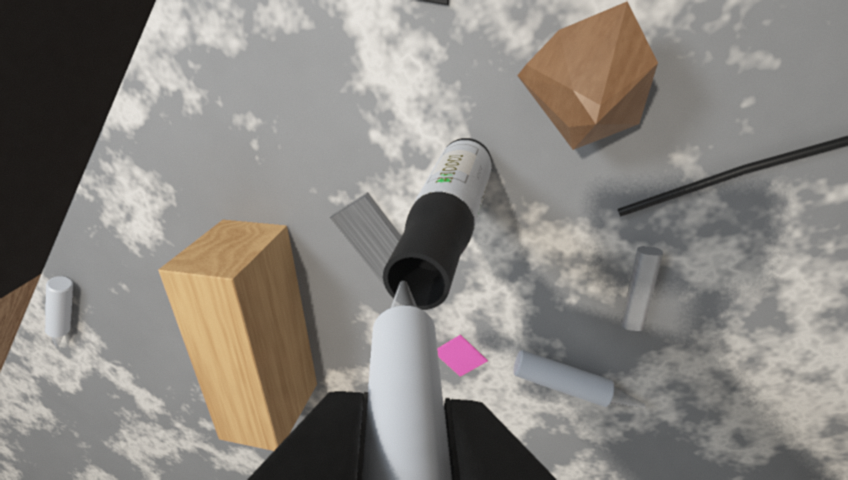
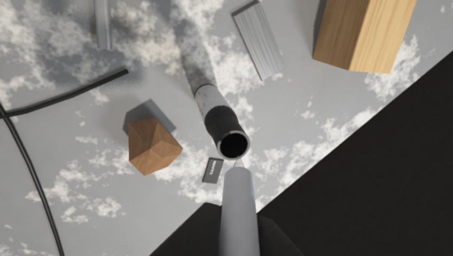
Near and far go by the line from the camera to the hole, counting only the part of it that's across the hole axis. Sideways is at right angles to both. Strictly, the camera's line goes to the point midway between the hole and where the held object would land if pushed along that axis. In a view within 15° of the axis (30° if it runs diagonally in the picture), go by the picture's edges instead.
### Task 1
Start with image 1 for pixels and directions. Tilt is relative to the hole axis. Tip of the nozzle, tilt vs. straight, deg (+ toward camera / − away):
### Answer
-8°
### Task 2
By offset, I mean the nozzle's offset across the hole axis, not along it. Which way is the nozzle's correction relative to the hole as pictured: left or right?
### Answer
Right
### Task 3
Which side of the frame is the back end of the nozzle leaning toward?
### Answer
Right
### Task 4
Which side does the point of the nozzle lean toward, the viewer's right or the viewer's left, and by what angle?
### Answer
The viewer's left, 14°
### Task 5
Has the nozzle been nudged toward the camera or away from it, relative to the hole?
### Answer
Toward it
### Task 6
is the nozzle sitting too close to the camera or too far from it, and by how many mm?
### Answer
too close to the camera, 3.0 mm
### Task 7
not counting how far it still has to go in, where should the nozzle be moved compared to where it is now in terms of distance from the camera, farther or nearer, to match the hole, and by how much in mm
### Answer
farther, 3.0 mm
